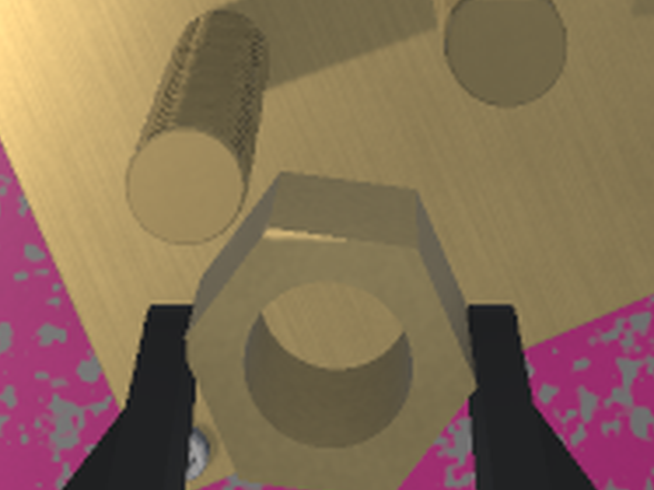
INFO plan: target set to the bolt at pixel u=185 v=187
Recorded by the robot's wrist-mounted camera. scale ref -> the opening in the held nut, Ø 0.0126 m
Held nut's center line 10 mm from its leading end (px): (328, 363)
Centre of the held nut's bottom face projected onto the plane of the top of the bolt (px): (337, 197)
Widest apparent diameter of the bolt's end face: 121 px
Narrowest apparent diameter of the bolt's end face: 119 px
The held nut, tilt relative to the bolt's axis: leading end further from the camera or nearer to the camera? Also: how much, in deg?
1° nearer
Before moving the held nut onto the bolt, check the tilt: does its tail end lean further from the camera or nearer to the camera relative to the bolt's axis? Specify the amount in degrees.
1° further
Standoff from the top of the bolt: 17.7 mm
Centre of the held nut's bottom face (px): (335, 293)
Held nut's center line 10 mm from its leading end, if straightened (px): (334, 362)
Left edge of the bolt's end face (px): (125, 178)
